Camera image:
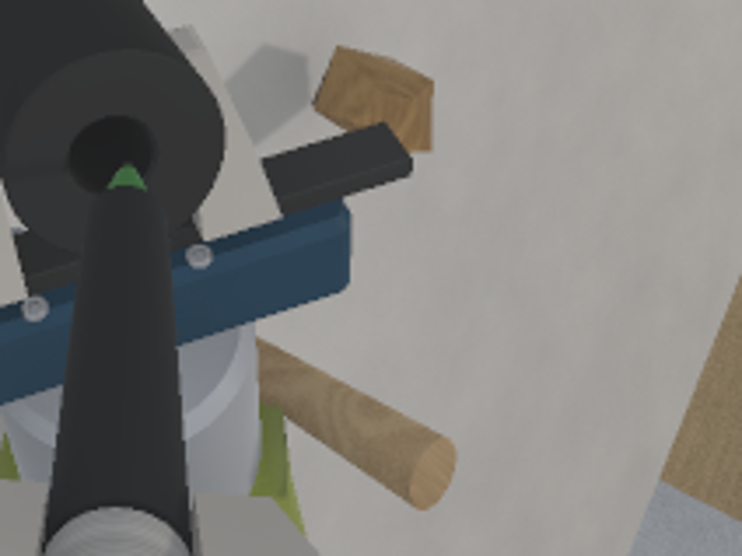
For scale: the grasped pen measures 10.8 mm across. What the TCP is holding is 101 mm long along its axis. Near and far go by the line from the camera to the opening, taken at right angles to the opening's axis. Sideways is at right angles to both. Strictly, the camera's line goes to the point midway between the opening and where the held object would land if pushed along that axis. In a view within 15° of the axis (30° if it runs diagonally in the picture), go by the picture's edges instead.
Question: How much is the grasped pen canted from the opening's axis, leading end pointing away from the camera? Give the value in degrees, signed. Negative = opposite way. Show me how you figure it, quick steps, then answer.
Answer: Leading end at (127, 163)
50 mm back along its center line: (123, 309)
If it were straight, that would be at (245, 384)
The difference has a component of 105.6 px nearer to the camera
At about 7.14 px/mm, that's 105.6 / 7.14 = 14.8 mm
Its tail end leans asin(14.8 / 50) = 17° that way, so its leading end points further from the camera
Answer: +17

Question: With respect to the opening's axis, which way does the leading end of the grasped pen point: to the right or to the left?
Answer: Right

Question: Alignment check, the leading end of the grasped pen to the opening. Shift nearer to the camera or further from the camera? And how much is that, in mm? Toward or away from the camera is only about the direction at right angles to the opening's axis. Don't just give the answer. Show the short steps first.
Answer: Leading end at (127, 163), opening at (112, 158)
Gap along the axis ≈ 1.6 mm
Pushed straight in, it lands at (125, 158)
Its miss has a component of 5.9 px further from the camera
Scale that way ≈ 5.54 px/mm
Offset = 5.9 / 5.54 = 1.1 mm
Answer: Nearer, 1.1 mm

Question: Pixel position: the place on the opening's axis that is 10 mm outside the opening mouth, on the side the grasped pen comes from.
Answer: (129, 191)
